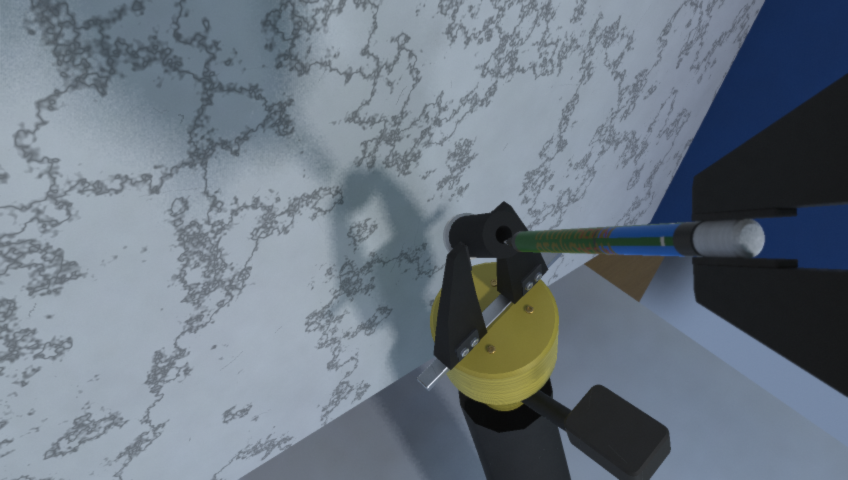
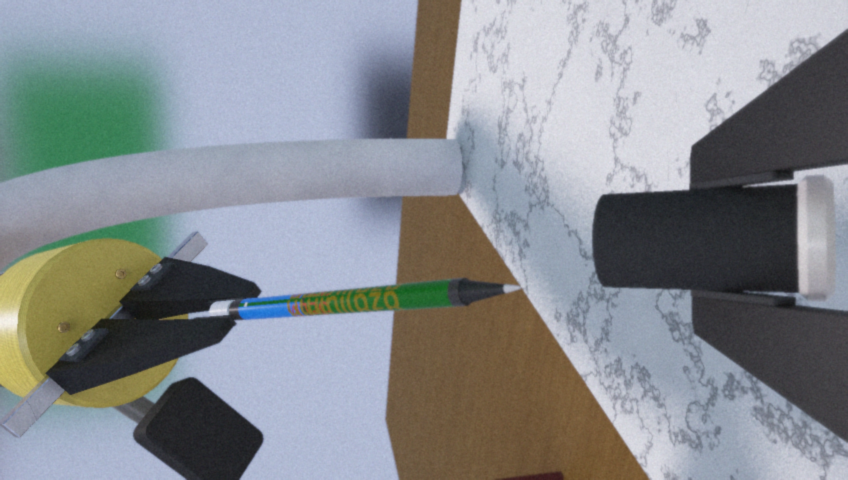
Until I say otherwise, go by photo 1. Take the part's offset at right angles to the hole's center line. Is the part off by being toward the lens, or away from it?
Toward the lens, 12 mm.
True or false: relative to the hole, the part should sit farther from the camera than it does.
True
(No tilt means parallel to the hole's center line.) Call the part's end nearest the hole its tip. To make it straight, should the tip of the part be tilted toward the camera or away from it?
The tip should be tilted 7.6° toward the camera.
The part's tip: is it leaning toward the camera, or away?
away
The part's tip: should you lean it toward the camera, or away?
toward
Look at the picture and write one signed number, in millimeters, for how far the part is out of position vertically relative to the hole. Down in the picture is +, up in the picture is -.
+3 mm
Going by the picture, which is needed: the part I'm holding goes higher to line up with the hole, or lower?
higher
